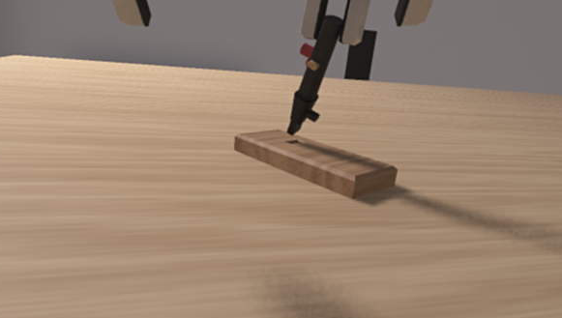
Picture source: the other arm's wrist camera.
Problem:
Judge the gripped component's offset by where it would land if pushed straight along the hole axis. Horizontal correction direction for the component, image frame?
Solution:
right
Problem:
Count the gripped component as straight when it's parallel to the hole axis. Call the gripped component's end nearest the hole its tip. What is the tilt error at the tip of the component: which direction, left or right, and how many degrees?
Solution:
Left, 12°
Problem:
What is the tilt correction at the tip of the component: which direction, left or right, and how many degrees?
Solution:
Right, 12°
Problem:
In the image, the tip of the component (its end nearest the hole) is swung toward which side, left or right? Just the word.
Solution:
left
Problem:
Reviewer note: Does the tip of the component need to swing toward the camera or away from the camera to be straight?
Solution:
The tip needs to swing 23° toward the camera.
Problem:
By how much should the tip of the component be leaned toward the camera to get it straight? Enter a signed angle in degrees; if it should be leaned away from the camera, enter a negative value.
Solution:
23°
